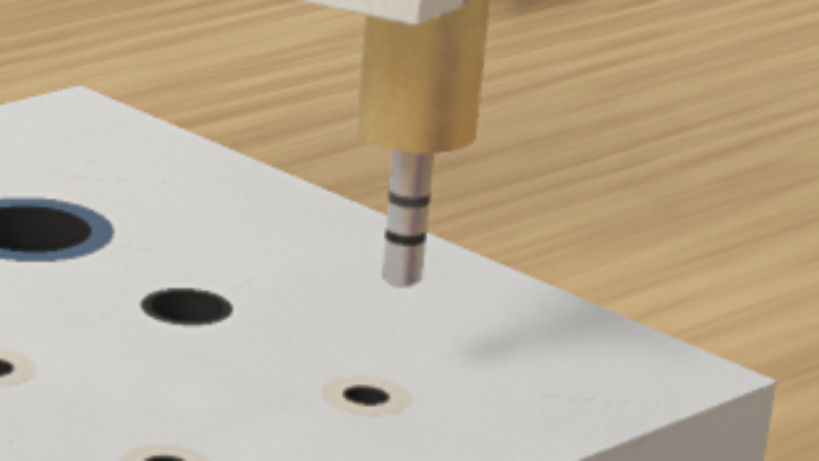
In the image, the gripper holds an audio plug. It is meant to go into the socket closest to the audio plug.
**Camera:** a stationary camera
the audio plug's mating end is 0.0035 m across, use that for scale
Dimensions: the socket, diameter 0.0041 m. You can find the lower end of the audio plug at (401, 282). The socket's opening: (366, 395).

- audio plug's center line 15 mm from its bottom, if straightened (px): (417, 120)
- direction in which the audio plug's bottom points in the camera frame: [-0.01, 0.91, 0.43]
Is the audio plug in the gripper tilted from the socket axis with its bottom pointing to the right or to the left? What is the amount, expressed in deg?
0°
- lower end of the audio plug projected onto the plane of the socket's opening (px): (391, 378)
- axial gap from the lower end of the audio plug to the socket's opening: 9.3 mm
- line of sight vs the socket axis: 65°
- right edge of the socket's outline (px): (390, 398)
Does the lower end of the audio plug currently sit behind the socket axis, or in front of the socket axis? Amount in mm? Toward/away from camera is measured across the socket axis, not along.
4.1 mm behind
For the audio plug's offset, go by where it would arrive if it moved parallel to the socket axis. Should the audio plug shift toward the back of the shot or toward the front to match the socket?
Toward the front
